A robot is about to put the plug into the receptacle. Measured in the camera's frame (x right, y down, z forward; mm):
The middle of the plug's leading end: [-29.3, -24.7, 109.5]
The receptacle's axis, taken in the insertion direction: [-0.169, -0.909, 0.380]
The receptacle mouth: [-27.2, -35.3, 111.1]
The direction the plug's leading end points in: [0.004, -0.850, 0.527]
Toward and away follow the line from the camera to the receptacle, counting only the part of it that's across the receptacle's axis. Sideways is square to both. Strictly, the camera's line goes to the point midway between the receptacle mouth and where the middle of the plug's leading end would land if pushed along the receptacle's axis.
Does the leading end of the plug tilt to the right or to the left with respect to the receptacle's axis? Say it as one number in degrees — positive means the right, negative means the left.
11
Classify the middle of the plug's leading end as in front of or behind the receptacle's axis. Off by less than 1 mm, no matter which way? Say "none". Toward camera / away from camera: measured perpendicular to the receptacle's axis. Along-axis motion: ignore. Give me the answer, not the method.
Behind
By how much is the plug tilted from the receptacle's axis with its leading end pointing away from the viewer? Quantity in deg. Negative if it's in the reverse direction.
7
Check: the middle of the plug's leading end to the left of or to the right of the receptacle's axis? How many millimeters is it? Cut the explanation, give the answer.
Left, 3.3 mm
